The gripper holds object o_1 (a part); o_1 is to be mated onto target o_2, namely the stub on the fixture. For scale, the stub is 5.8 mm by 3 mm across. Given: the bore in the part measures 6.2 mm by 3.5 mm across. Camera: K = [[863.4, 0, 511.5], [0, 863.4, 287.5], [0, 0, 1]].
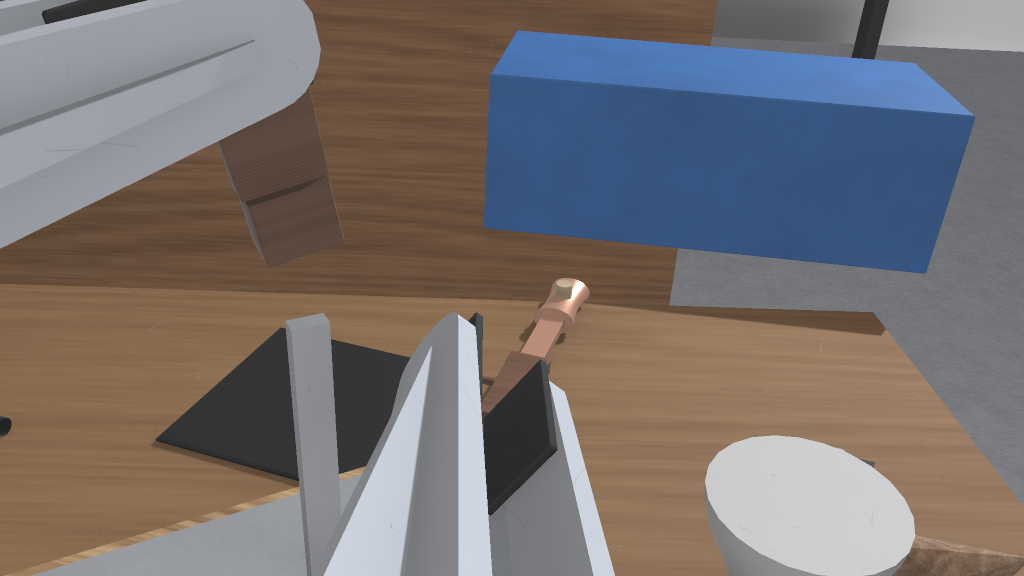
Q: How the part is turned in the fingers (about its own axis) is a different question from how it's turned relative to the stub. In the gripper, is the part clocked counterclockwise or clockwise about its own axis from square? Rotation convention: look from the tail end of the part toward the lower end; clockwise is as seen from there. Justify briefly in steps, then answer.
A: Across its lower end, its midline runs from (260, 256) to (336, 229)
Square in the fingers, that would run from (264, 260) to (332, 225)
So it's rolled about 15° clockwise
Final answer: clockwise
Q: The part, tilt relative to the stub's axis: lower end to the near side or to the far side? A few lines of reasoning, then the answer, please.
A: If it were straight, the part would be seen about 64° from end-on
It's seen about 60° from end-on
Its tail end leans 64 - 60 = 4° to the near side, so its lower end points to the far side
Final answer: far side
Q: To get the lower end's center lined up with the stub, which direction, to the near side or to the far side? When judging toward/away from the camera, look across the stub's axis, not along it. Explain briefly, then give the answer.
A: Lower end at (299, 242), stub at (307, 321)
Gap along the axis ≈ 12.2 mm
Pushed straight on, it lands at (304, 317)
Its miss has a component of 4.4 px to the far side
Scale that way ≈ 3.46 px/mm
Offset = 4.4 / 3.46 = 1.3 mm
Final answer: near side
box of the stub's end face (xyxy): [285, 312, 329, 330]
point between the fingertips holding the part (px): (277, 18)
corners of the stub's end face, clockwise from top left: (285, 320), (323, 312), (329, 322), (291, 330)
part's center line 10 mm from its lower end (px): (280, 180)
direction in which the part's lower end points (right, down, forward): [0.10, 0.81, 0.58]
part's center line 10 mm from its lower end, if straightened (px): (294, 176)
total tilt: 11°
